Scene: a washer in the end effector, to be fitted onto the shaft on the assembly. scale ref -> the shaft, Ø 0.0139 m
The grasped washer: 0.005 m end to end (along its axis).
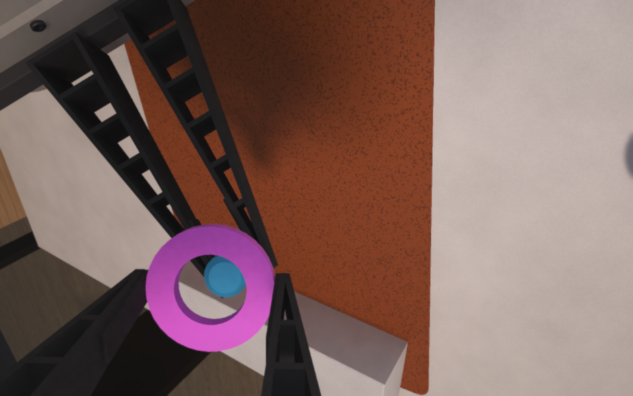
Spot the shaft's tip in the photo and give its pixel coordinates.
x=224, y=277
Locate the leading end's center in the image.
x=213, y=285
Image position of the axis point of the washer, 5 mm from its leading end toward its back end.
x=210, y=290
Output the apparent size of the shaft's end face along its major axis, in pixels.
32 px
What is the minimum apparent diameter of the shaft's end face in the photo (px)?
31 px
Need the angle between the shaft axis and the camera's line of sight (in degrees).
19.5°
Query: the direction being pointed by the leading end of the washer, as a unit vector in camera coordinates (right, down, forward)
[-0.01, -0.11, 0.99]
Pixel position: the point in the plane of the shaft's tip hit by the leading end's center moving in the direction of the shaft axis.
x=215, y=282
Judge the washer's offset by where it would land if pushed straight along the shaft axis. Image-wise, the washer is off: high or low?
Low
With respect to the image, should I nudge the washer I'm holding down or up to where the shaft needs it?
up
